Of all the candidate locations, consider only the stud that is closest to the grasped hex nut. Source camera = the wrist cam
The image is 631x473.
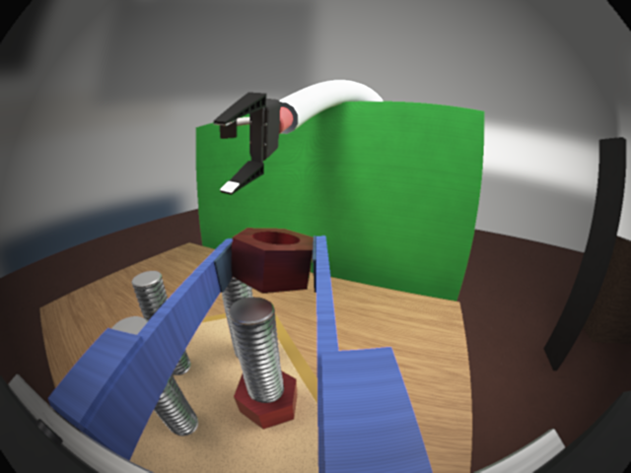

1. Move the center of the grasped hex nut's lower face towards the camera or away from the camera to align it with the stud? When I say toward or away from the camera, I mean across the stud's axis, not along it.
Towards

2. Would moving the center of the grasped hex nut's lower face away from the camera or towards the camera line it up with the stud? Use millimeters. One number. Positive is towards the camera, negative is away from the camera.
13.4

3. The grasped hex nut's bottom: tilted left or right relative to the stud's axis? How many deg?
Left, 8 deg

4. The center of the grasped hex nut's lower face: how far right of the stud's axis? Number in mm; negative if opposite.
12.8

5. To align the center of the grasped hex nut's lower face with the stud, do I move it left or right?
Left

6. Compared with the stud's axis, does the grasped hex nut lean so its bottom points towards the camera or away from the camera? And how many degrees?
Towards, 1 deg

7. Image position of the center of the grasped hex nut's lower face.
(272, 274)

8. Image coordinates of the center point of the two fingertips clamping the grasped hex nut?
(275, 250)

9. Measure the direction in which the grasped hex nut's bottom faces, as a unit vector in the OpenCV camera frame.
[-0.15, 0.95, 0.28]

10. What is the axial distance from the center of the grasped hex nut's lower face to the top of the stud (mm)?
10.9 mm

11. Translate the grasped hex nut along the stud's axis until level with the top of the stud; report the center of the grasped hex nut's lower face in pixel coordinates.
(274, 292)
